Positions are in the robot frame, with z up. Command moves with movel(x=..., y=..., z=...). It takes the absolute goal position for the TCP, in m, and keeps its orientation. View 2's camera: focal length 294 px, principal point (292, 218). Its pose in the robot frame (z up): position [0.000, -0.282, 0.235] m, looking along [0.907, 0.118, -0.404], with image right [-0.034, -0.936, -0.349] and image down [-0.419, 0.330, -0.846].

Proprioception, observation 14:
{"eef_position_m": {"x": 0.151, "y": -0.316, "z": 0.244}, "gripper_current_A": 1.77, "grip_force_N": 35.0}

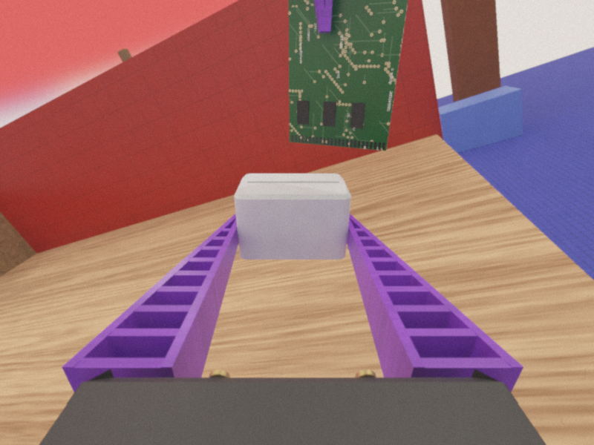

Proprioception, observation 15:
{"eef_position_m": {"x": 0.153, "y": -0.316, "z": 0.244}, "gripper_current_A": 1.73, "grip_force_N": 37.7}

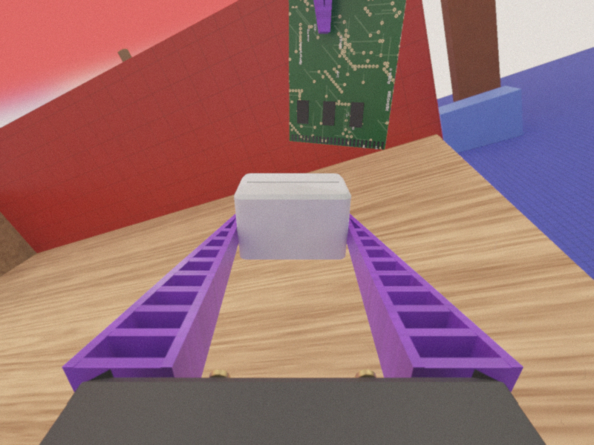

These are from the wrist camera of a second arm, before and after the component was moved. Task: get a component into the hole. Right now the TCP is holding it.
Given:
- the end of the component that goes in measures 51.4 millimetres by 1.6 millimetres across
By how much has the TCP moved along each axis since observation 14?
{"x": 0.002, "y": 0.000, "z": 0.000}

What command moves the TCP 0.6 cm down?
movel(x=0.153, y=-0.316, z=0.238)
